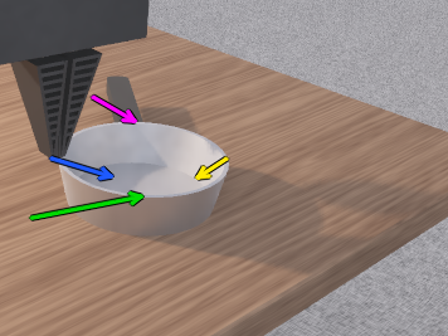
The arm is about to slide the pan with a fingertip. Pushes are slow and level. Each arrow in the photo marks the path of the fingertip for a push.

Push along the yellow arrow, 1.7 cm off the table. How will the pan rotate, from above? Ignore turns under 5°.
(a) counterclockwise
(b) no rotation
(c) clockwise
c
